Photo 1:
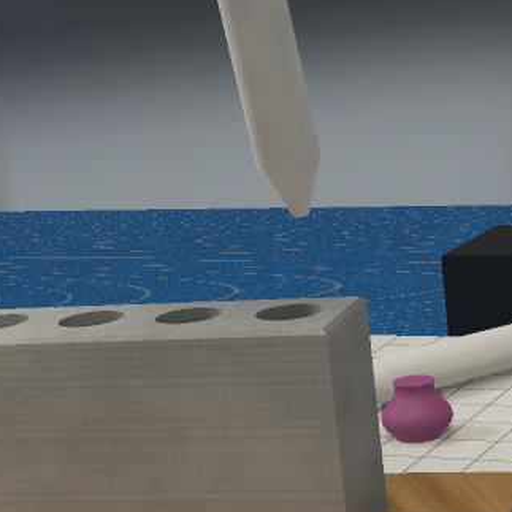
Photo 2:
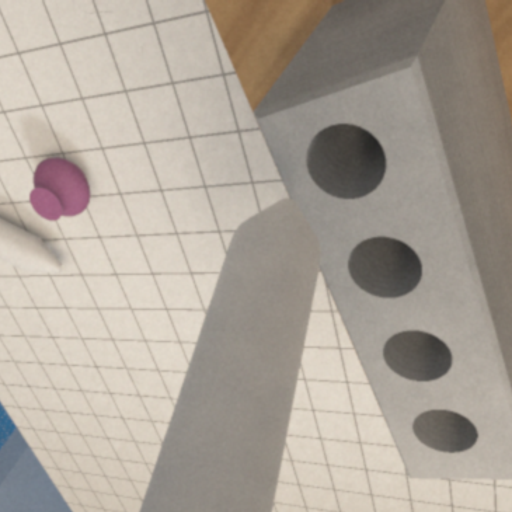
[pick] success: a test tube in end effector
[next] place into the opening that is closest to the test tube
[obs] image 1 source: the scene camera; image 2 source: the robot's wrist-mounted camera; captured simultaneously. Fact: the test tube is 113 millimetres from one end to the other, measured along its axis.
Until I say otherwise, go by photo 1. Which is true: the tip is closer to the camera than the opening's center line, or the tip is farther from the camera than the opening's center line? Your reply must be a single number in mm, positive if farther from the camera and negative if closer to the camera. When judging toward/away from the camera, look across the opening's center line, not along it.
1.1
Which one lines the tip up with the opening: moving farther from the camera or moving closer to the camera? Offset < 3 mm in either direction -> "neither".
neither
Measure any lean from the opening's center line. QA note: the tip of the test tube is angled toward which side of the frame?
Right
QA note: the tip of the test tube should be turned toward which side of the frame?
Left
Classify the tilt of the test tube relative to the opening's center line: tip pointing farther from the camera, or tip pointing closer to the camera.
Farther
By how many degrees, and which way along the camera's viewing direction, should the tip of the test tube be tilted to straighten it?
8.2° toward the camera
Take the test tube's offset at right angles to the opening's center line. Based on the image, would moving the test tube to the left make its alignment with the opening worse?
No
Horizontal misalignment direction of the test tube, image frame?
right
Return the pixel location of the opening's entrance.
(288, 312)
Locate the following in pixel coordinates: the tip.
(301, 214)
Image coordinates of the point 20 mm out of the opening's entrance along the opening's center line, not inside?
(280, 239)
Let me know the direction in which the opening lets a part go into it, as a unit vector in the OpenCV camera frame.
[0.09, 0.97, 0.21]
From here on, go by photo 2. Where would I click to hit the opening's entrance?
(345, 162)
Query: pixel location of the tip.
(287, 207)
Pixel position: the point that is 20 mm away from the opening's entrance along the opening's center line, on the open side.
(319, 211)
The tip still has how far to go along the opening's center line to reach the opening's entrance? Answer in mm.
25.9 mm
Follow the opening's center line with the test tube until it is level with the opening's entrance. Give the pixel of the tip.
(324, 144)
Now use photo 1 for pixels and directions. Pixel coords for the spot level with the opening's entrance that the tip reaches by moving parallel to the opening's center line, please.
(311, 308)
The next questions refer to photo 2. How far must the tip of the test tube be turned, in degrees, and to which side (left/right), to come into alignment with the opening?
9.0 degrees, right
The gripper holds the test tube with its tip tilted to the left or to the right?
The tip is tilted to the left.
